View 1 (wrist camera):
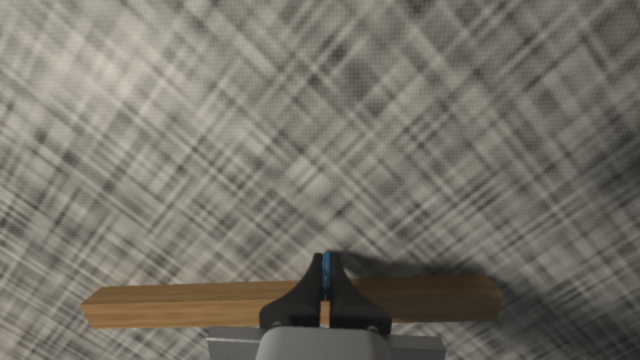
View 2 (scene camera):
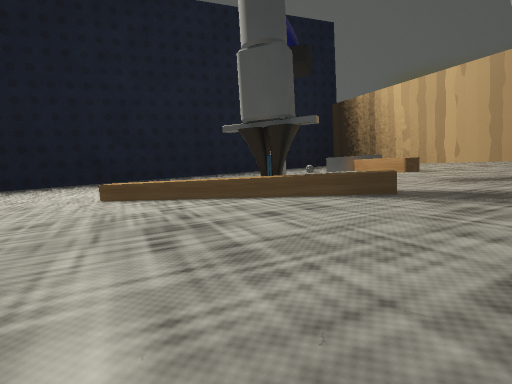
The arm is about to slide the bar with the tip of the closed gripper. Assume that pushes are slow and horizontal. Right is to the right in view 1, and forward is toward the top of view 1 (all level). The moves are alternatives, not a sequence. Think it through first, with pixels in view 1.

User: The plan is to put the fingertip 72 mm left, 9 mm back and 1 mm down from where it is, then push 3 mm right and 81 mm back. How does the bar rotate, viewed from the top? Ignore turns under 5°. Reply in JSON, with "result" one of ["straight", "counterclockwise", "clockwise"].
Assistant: Center of mass: (283, 302)
Path: (215, 267) to (234, 358)
Looking along the push, its line passes 43 mm right of the center of mass.
Pushing on the right turns it counterclockwise.
Answer: {"result": "counterclockwise"}

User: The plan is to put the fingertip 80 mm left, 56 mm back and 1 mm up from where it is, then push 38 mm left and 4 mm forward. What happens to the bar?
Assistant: Center of mass: (283, 302)
Path: (211, 325) to (157, 318)
Looking along the push, its line passes 29 mm left of the center of mass.
The fingertip meets that side 79° from head-on, so it slides along it, and the force ends up near the center of mass.
Answer: It slides along with almost no turn.

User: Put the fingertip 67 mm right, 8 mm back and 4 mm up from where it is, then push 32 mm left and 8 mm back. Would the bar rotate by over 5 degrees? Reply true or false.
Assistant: Center of mass: (283, 302)
Path: (437, 277) to (382, 286)
Looking along the push, its line passes 1 mm right of the center of mass.
That leaves almost no lever to turn it.
Answer: false
